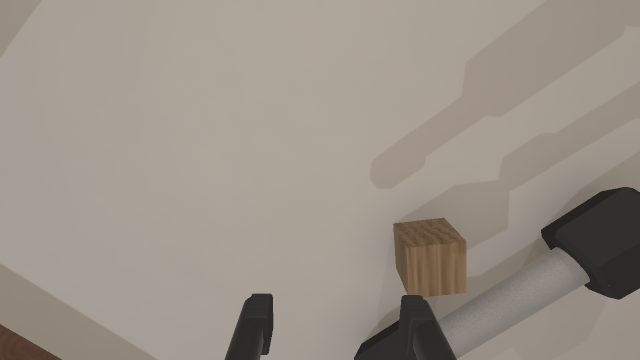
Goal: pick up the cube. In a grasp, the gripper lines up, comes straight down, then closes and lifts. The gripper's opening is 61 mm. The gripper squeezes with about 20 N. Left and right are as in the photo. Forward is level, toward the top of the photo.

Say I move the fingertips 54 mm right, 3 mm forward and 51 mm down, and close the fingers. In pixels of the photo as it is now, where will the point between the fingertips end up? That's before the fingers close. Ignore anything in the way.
[417, 253]

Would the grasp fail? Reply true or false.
false

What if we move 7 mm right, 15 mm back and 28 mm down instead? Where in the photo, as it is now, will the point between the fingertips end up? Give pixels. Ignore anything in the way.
[346, 301]

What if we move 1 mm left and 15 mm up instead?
[335, 335]
